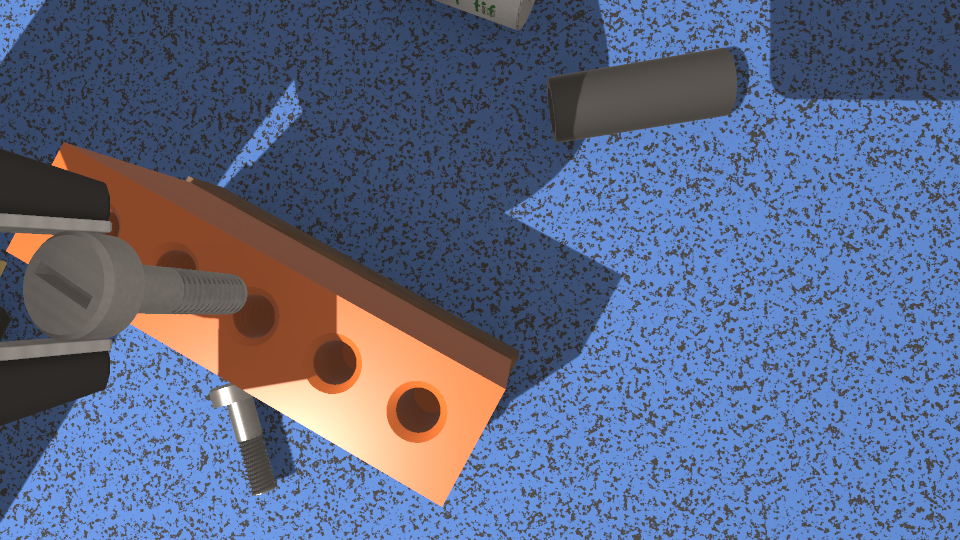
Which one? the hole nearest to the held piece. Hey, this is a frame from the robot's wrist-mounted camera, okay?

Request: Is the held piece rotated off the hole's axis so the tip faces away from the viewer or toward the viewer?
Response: Toward
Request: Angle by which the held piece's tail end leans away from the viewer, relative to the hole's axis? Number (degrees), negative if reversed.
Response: 8
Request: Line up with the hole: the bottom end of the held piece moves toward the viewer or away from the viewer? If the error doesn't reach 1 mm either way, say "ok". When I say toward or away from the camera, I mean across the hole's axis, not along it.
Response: ok
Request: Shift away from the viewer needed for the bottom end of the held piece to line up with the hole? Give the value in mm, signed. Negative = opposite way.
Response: -0.2
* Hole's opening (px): (250, 316)
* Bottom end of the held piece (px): (230, 294)
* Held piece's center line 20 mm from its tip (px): (150, 289)
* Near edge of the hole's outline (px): (271, 315)
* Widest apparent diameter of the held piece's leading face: 39 px
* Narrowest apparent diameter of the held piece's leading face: 34 px
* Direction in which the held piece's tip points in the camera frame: [0.22, 0.08, 0.97]
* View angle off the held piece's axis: 37°
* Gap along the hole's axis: 7.0 mm
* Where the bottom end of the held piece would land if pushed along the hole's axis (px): (248, 294)
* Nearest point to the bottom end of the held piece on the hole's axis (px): (232, 318)
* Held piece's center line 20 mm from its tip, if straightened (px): (166, 295)
